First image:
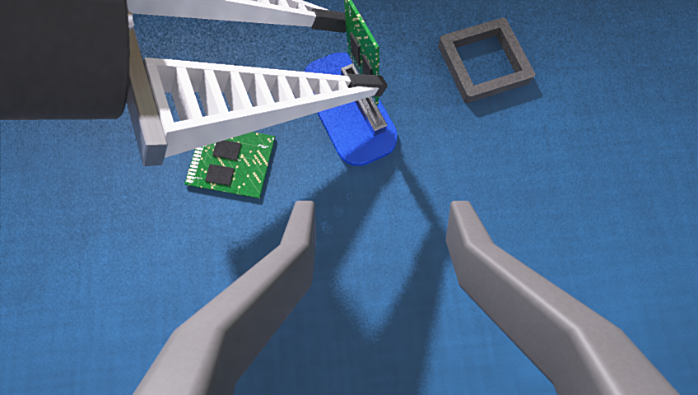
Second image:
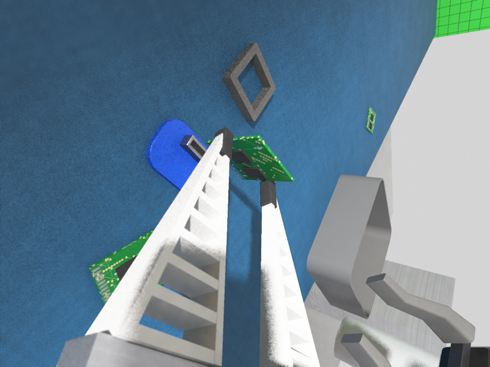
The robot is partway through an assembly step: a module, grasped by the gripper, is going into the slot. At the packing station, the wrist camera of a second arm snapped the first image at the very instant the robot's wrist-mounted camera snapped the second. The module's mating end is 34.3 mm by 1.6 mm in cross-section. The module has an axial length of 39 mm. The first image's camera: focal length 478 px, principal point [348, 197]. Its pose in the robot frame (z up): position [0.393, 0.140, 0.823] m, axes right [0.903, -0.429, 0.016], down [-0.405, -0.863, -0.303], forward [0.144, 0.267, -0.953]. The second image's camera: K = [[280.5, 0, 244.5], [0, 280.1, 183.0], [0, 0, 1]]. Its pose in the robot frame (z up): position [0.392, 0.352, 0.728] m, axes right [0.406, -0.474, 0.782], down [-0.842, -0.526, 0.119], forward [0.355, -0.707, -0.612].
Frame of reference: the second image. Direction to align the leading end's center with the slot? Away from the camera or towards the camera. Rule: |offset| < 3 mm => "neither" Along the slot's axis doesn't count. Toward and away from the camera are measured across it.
neither
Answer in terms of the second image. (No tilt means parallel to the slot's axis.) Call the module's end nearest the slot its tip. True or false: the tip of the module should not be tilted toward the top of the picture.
False
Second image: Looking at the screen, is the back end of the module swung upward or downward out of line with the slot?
upward
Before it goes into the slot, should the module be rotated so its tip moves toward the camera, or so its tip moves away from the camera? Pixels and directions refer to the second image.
It should be rotated so its tip moves toward the camera.
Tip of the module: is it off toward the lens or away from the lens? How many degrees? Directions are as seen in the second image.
Away from the lens, 7.5°
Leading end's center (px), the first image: [363, 79]
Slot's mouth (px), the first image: [363, 95]
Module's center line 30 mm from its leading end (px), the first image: [361, 33]
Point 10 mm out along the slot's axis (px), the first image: [364, 85]
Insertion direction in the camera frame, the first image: [-0.02, 0.30, 0.95]
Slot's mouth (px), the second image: [210, 160]
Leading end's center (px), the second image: [225, 161]
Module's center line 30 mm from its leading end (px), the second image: [264, 160]
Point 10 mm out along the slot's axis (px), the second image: [222, 161]
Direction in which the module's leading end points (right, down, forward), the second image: [-0.70, -0.04, 0.71]
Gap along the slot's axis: 14.2 mm
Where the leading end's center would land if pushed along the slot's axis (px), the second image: [208, 159]
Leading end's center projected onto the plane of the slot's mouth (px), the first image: [361, 93]
